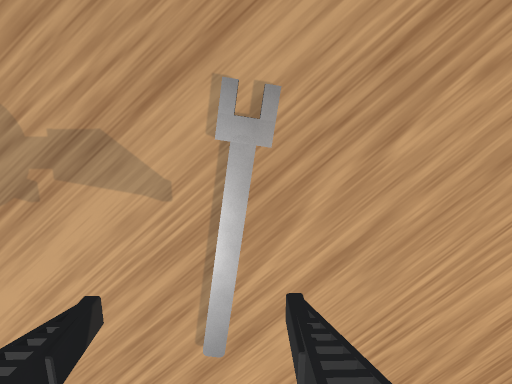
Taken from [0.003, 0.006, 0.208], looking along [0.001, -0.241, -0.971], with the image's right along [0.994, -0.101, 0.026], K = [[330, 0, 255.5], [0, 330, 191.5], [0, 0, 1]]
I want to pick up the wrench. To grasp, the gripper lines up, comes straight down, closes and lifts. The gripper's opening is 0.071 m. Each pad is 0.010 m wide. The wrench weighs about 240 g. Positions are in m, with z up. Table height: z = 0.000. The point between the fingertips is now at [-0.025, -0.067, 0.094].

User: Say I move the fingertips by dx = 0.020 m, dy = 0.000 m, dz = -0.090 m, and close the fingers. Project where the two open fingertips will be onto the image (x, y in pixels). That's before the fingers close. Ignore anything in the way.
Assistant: [191, 226] and [299, 225]

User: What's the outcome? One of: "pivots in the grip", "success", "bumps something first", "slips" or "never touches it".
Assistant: success
